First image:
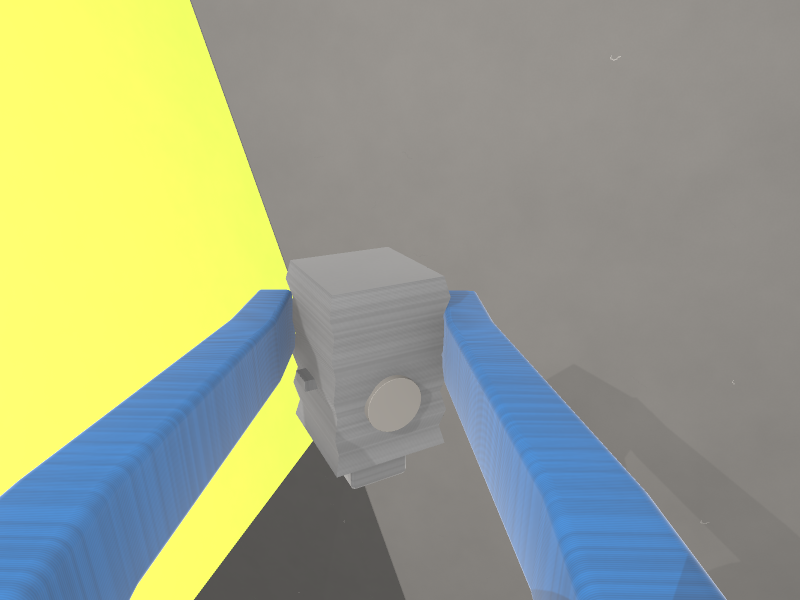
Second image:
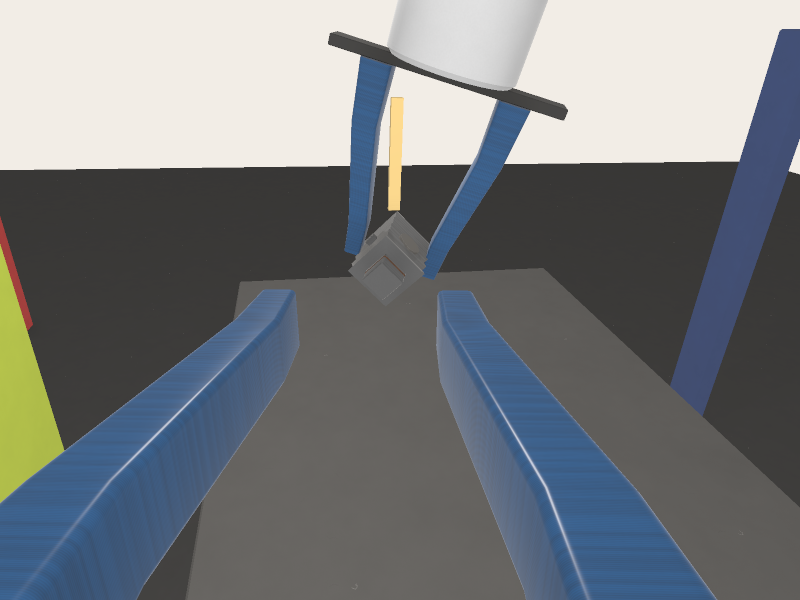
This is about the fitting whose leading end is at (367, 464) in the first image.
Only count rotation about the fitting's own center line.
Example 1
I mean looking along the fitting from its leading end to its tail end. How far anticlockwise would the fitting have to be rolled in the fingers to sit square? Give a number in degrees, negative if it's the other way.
+29

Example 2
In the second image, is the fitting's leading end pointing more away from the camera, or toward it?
toward

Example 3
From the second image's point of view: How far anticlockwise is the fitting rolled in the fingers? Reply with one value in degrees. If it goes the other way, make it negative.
-29

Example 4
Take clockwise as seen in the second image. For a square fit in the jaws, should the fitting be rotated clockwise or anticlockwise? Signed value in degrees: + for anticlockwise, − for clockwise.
+29
